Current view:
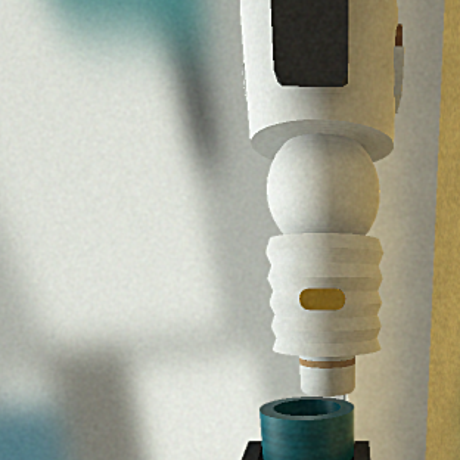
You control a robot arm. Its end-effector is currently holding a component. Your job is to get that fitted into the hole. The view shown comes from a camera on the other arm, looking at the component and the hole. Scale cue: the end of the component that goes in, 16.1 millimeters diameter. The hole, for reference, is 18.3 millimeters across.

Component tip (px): (328, 389)
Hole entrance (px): (307, 407)
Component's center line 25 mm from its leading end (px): (326, 301)
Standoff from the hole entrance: 2.3 mm
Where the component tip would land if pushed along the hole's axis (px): (328, 397)
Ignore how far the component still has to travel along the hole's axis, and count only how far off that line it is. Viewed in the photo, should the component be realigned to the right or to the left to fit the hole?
Left
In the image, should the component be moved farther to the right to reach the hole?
No
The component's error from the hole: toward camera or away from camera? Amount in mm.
Away from camera, 11.3 mm.
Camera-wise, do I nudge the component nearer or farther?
nearer
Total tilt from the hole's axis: 2.3 degrees
